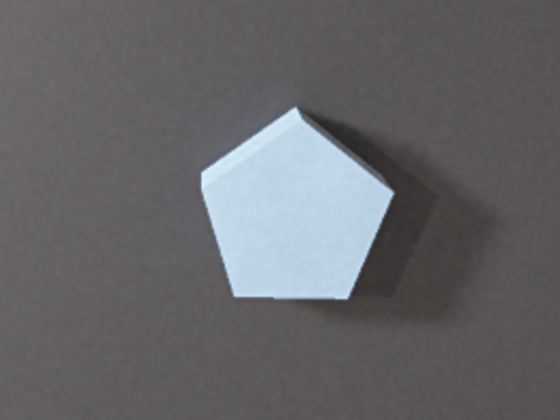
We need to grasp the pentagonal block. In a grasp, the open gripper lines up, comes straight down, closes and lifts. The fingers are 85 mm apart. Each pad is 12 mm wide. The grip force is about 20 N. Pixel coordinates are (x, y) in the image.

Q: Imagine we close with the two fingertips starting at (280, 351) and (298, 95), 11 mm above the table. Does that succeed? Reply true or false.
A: true
